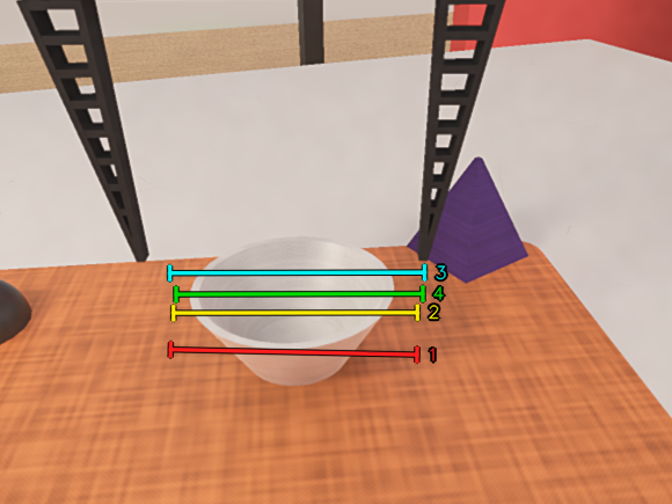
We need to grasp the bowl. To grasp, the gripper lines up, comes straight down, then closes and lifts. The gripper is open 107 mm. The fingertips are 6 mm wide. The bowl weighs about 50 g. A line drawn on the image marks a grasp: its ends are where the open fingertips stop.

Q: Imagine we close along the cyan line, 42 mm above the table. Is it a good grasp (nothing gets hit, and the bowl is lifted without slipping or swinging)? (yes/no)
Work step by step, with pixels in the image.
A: Open fingertips: (169, 273) and (424, 272)
Way in: clear.
Between the pads: nothing. They close 6 mm short of it.
Answer: no
